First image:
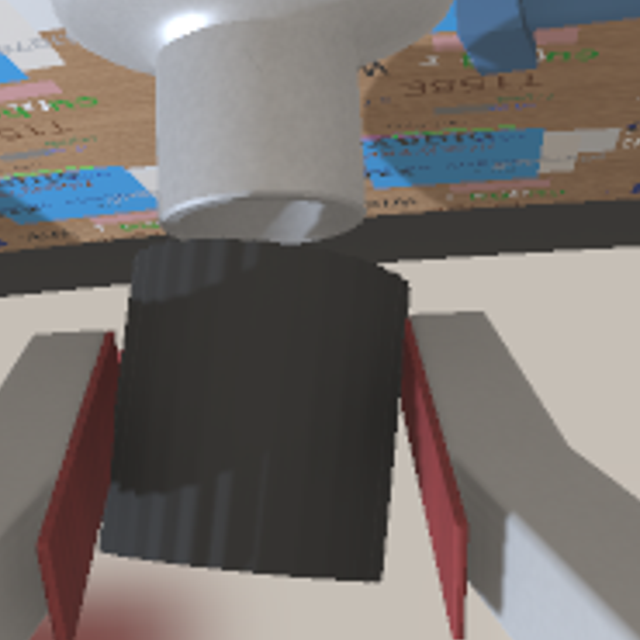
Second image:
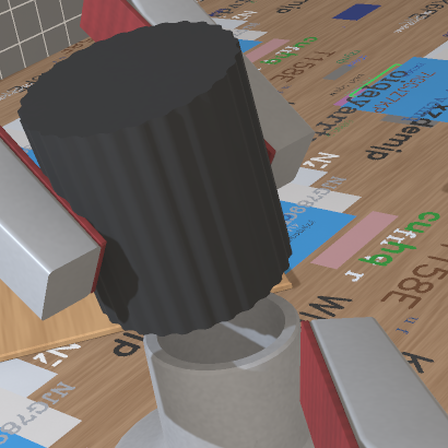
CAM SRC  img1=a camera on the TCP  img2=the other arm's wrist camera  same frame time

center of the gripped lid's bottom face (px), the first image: (272, 275)
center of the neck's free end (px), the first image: (262, 223)
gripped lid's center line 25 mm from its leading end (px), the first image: (243, 538)
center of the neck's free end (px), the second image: (220, 326)
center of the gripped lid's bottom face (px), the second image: (193, 270)
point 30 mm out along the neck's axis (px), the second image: (184, 106)
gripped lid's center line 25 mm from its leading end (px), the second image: (134, 97)
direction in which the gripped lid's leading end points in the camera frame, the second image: [0.26, 0.70, 0.66]
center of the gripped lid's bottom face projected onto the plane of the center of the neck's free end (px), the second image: (201, 312)
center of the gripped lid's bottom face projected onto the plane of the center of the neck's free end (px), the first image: (269, 209)
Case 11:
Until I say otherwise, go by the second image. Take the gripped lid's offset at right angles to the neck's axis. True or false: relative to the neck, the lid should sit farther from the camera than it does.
False
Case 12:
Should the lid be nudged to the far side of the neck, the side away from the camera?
No
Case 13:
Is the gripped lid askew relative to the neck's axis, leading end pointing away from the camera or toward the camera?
away
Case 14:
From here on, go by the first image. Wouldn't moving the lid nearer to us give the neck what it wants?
No
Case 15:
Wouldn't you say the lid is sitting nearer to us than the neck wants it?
Yes
